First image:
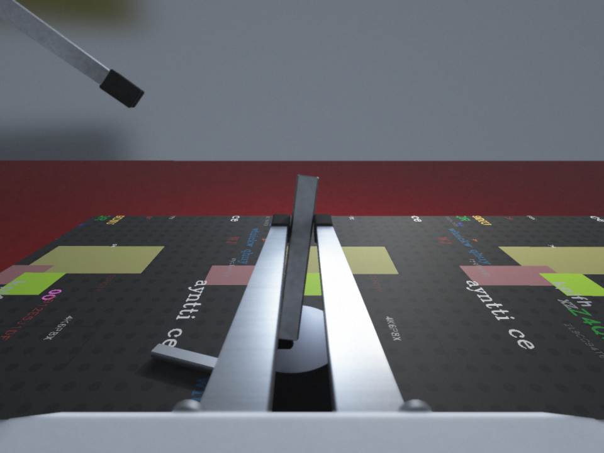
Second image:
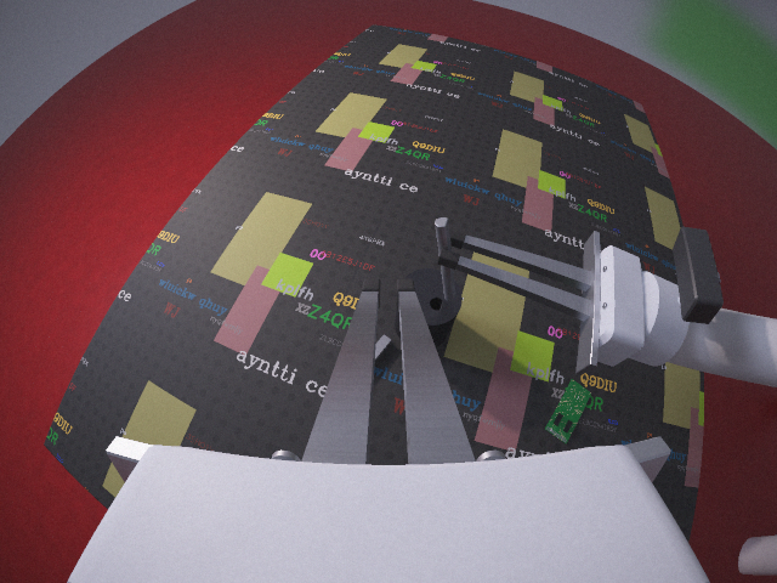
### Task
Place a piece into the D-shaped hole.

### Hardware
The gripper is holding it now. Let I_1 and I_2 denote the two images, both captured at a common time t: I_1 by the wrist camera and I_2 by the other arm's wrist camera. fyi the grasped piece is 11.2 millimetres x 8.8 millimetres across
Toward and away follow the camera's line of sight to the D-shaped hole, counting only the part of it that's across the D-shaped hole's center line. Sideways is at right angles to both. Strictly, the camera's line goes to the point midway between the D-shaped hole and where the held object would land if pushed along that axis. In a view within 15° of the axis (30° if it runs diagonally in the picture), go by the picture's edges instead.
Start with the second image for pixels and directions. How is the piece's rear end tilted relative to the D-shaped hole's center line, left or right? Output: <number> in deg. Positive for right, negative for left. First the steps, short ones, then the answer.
Tip at (450,297)
50 mm back along its center line: (446,255)
If it were straight, that would be at (463,265)
The difference has a component of 19.3 px left
At about 1.31 px/mm, that's 19.3 / 1.31 = 14.7 mm
Its rear end leans asin(14.7 / 50) = 17° that way, so its tip points right
Answer: -17
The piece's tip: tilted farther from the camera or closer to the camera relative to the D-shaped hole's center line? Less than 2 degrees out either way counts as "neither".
closer
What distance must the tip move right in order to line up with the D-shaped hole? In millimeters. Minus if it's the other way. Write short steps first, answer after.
Tip at (450,297), D-shaped hole at (437,303)
Gap along the axis ≈ 11.6 mm
Pushed straight in, it lands at (448,303)
Its miss has a component of 10.4 px right
Scale that way ≈ 1.11 px/mm
Offset = 10.4 / 1.11 = 9.4 mm
Answer: -9.4
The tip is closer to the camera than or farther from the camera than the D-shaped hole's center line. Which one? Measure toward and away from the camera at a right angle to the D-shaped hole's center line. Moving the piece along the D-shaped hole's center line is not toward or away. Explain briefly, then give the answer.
The second image: tip at (450,297), D-shaped hole at (437,303)
The first image: tip at (287,337), D-shaped hole at (281,343)
Let g be the gap along the axis, d the offset away from the second image's camera, and s the offset to the right in the second image
s ≈ 9.3 mm
In the second image it looks 9.3 mm out along the axis: 0.48 g + 0.88 d - 0.03 s = 9.3
In the first image it looks 2.7 mm out along the axis: 0.77 g - 0.08 d - 0.63 s = 2.7
Solving: g = 11.6 mm, d = 4.6 mm
Answer: farther
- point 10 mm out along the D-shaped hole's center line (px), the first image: (280,328)
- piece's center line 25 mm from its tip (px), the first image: (293,290)
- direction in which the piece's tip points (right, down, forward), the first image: [-0.12, 0.99, 0.08]
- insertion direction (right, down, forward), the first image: [0.00, 0.93, 0.36]
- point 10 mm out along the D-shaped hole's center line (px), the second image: (439,298)
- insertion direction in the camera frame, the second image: [-0.04, 0.49, 0.87]
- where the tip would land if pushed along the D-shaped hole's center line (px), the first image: (288,355)
